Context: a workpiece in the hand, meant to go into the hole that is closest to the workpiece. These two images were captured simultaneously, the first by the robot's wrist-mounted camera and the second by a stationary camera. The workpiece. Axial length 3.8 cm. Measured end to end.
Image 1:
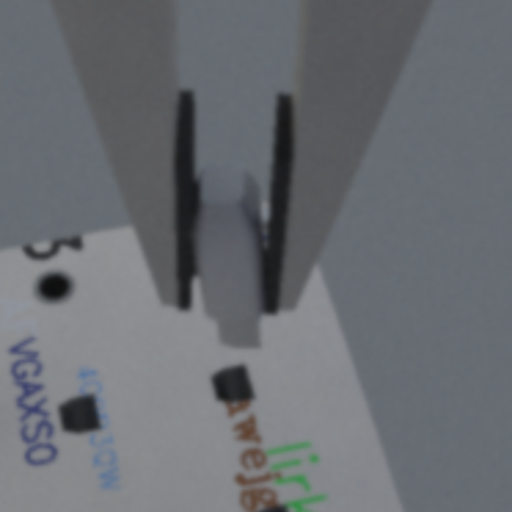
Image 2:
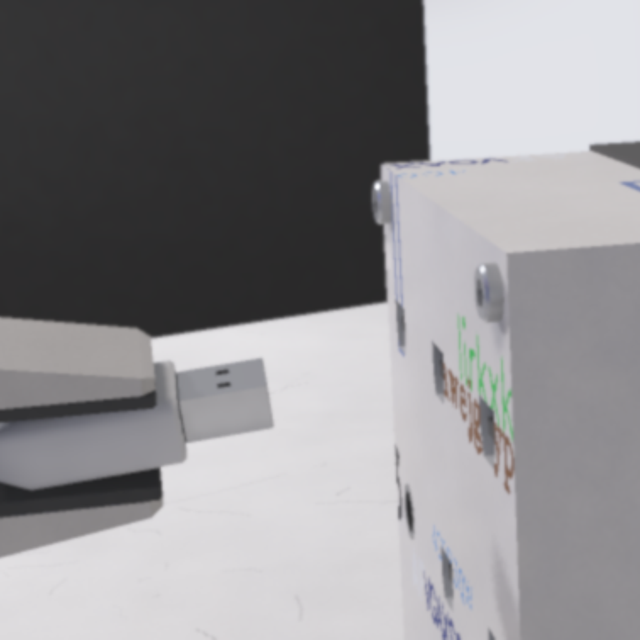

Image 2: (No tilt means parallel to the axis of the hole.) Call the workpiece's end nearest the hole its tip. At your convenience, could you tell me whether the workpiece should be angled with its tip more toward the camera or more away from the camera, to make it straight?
Away

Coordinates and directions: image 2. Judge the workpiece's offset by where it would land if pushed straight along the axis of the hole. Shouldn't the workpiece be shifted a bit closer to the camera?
No

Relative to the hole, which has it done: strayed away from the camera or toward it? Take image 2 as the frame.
toward

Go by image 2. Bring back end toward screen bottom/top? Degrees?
Toward screen top, 5°

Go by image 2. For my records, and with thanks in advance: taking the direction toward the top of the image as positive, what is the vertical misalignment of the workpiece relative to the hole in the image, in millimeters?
-0.8 mm
